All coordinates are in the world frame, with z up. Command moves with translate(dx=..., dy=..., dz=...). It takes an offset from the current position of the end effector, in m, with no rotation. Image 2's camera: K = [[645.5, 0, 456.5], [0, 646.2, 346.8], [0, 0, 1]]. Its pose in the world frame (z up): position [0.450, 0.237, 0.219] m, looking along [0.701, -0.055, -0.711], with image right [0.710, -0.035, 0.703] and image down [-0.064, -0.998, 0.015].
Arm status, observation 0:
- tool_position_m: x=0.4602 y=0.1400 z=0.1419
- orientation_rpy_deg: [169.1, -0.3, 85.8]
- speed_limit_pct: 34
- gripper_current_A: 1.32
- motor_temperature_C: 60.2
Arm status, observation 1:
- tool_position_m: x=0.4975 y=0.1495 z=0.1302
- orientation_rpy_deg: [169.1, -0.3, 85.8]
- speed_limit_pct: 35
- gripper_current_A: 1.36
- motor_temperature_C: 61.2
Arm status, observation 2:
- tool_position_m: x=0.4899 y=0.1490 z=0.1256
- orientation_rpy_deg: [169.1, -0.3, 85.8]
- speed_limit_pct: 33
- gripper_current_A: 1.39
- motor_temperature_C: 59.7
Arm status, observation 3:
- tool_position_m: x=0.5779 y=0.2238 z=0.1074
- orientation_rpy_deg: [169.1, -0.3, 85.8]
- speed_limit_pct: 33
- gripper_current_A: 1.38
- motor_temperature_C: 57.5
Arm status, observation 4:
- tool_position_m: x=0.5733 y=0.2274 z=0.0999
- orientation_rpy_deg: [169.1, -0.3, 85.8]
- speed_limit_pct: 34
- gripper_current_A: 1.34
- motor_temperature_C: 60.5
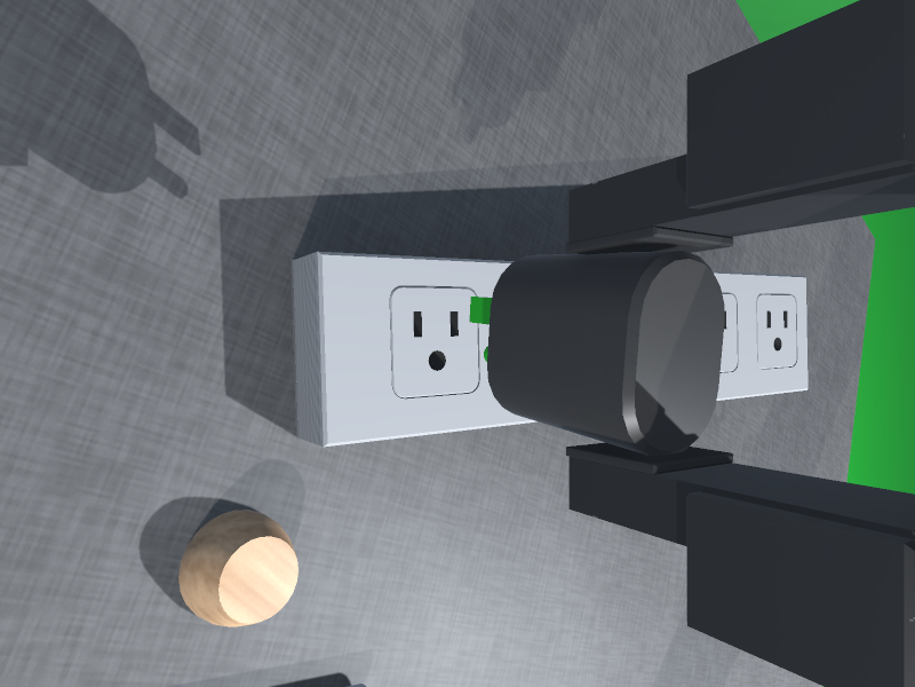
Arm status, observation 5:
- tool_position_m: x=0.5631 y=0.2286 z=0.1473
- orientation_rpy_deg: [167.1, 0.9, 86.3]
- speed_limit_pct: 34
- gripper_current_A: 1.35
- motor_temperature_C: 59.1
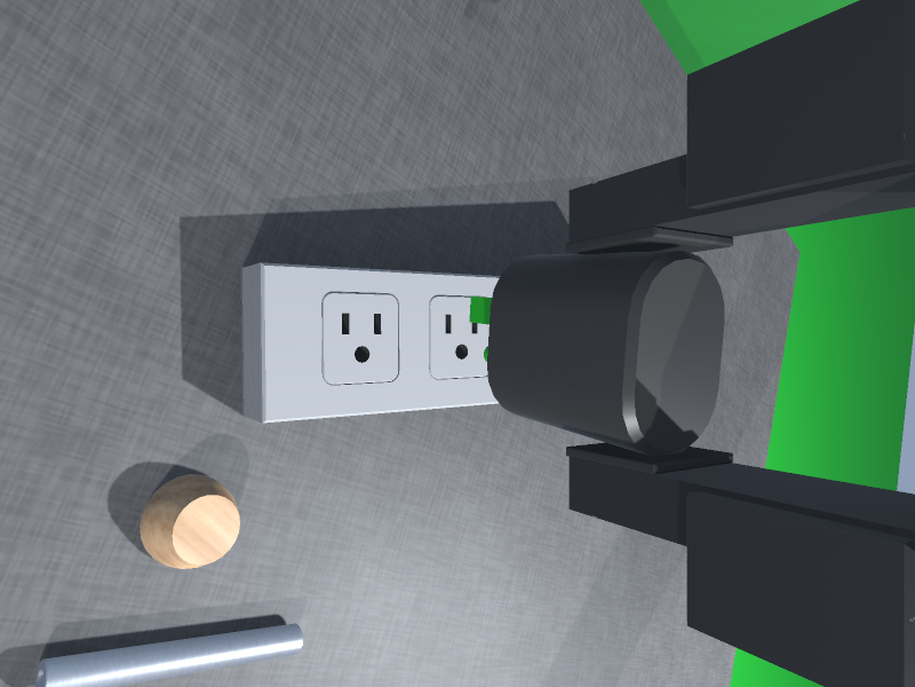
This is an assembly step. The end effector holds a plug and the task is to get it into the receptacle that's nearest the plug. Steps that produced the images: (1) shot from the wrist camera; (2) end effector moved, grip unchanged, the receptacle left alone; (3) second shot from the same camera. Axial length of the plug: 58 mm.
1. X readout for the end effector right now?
0.5631 m
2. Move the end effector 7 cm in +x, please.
translate(dx=0.0700, dy=0.0000, dz=0.0000)
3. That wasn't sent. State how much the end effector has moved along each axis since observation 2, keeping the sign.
x=0.0732 y=0.0796 z=0.0217
